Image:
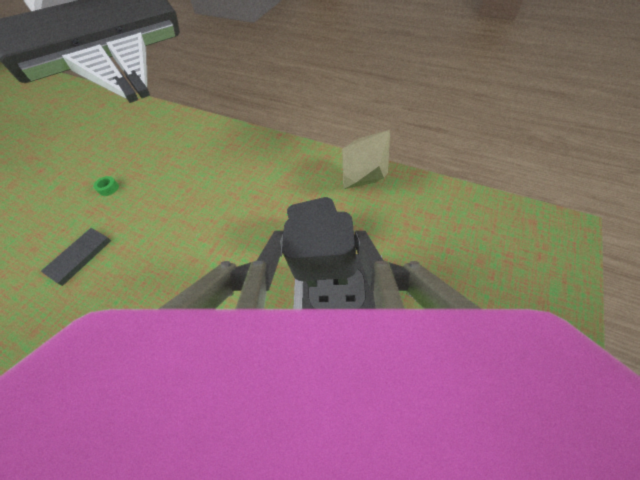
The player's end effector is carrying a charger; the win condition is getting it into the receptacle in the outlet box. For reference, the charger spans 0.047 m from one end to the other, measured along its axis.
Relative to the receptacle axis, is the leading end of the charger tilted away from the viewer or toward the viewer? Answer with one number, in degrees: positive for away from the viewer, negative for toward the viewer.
-3

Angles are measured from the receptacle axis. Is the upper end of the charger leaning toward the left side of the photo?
Yes

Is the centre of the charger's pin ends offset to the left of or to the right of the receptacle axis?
left

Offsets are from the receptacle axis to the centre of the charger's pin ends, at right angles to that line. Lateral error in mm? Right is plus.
-6.1 mm

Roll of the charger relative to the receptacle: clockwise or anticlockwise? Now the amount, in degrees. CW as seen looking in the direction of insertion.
0 deg

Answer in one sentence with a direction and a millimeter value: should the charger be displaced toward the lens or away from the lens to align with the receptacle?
It should be displaced 2.7 mm away from the lens.

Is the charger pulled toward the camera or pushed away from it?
pulled

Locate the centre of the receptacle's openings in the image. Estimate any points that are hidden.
(336, 287)

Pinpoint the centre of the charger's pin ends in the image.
(328, 272)

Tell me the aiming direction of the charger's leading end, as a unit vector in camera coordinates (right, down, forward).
[0.16, 0.59, 0.79]

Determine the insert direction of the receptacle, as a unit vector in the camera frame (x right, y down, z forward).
[0.06, 0.55, 0.84]

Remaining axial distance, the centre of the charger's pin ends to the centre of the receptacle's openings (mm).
34.2 mm

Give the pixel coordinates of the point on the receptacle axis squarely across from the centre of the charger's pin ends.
(336, 268)

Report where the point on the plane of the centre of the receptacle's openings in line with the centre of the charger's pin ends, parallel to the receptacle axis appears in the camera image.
(329, 291)

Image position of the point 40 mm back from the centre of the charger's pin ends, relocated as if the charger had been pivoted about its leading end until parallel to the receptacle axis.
(325, 243)
